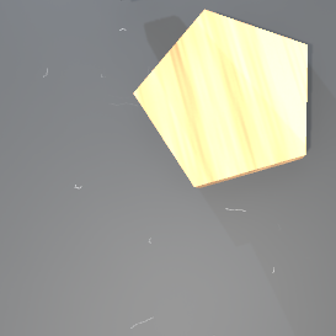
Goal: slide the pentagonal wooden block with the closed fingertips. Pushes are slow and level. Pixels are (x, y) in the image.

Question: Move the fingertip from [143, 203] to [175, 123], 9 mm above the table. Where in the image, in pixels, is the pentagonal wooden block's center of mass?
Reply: [230, 100]

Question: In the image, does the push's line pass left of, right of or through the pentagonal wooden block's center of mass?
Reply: Left of it

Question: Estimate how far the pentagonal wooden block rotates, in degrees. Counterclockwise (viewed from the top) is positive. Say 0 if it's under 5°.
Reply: -15
